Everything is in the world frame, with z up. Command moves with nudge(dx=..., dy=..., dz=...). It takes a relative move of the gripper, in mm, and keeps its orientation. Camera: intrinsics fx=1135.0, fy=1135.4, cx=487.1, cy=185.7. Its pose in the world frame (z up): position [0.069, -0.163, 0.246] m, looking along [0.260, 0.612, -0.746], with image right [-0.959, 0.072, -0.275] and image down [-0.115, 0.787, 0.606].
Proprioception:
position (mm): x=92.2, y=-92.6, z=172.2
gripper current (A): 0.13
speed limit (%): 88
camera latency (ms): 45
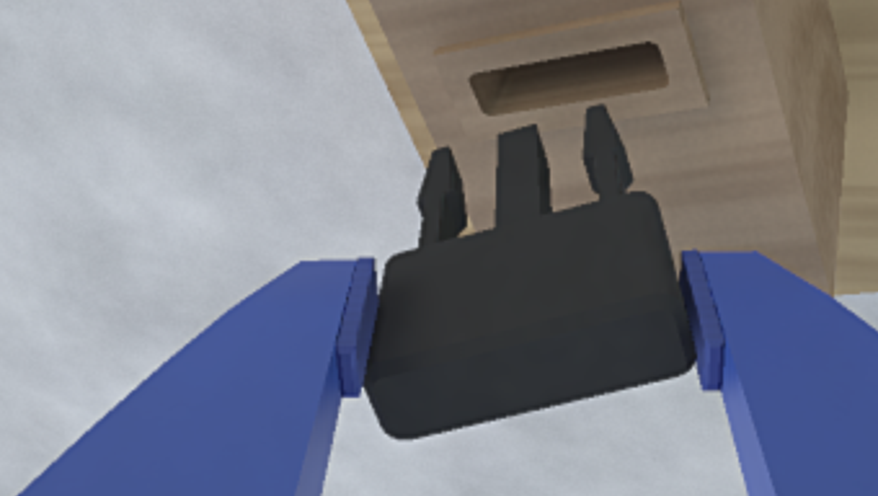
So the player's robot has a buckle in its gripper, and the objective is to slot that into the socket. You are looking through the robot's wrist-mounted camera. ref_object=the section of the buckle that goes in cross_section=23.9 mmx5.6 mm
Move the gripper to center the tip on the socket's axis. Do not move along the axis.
nudge(dx=-3.6, dy=-5.0, dz=0.0)
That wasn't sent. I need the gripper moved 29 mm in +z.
nudge(dx=0.0, dy=0.0, dz=29.0)
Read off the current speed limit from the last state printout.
88%
